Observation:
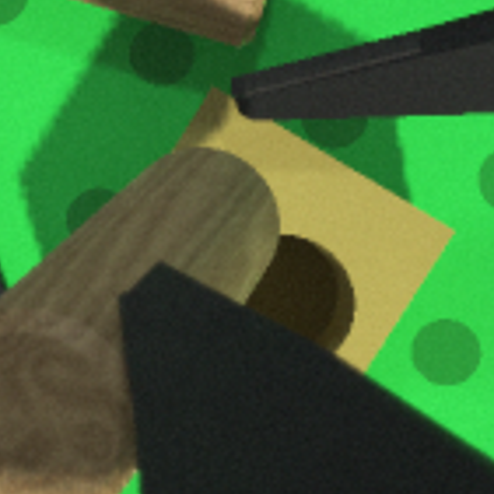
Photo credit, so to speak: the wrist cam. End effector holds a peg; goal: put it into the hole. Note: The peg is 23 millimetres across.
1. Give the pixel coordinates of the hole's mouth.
x=283, y=303
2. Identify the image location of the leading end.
x=204, y=219
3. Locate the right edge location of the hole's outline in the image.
x=355, y=304
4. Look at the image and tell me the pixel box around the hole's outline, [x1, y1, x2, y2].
[214, 234, 354, 372]
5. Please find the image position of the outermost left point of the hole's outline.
x=213, y=302
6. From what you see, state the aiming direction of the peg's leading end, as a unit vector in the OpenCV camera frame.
[0.36, -0.19, 0.91]
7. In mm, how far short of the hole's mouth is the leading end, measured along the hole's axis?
Can't tell exactly when looking along the axis: probably 12 to 42 mm. A side view would settle it.
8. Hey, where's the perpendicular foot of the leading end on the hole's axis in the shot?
x=293, y=315
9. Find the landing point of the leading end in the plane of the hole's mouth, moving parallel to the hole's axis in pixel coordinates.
x=205, y=218
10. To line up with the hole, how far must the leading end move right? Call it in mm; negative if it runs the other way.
12.9
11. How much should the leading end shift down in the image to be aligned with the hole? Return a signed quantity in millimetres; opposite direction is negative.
14.4
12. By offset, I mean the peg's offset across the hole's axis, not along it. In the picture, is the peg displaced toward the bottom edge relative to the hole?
No
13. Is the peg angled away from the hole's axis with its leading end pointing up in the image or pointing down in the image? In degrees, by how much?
Up, 12.8°
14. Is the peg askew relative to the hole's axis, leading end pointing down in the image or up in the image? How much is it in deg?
Up, 12.8°
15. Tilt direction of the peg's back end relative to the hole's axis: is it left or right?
Left
